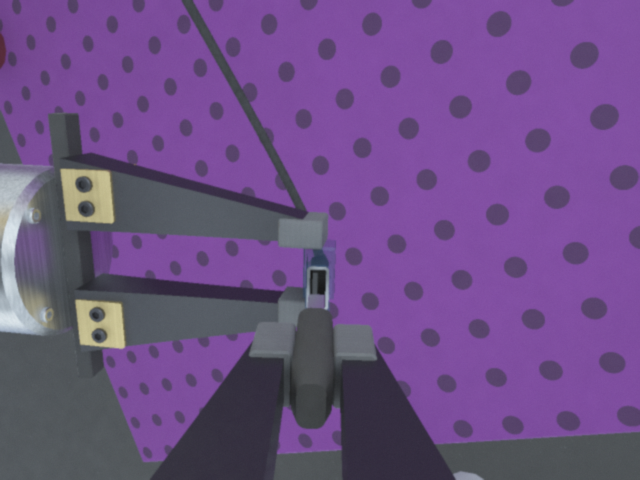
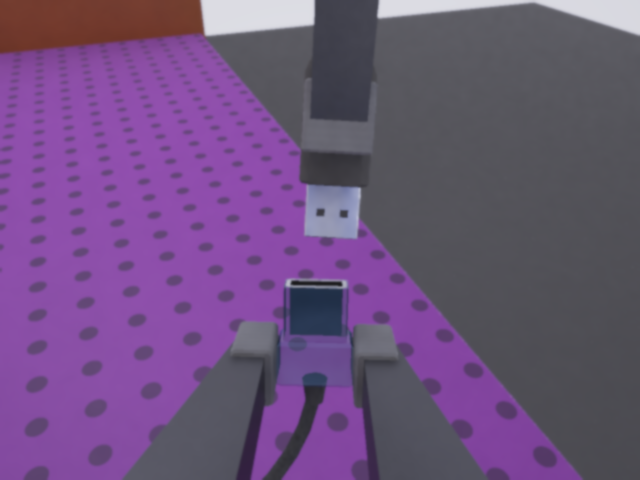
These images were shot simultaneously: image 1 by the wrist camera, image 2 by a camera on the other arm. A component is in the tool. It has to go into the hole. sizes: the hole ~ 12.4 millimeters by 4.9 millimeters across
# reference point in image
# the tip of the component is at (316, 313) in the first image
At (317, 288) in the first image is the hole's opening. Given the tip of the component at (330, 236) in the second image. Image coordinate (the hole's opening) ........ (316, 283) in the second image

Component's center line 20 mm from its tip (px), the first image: (314, 350)
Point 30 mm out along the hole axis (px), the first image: (313, 333)
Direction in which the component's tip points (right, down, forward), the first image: [0.02, -0.31, 0.95]
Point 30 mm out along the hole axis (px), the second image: (318, 154)
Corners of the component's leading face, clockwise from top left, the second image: (305, 233), (355, 236), (356, 239), (304, 236)
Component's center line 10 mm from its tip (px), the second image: (333, 193)
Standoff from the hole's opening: 11.4 mm
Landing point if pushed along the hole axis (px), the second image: (329, 283)
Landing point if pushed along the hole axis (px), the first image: (317, 298)
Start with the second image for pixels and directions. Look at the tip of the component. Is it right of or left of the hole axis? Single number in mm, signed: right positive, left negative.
3.1
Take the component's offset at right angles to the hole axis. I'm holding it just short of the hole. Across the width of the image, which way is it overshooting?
To the right.
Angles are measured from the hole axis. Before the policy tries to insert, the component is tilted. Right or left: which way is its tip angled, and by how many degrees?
Left, 2 degrees
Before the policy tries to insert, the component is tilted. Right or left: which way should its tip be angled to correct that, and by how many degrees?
Right, 2 degrees
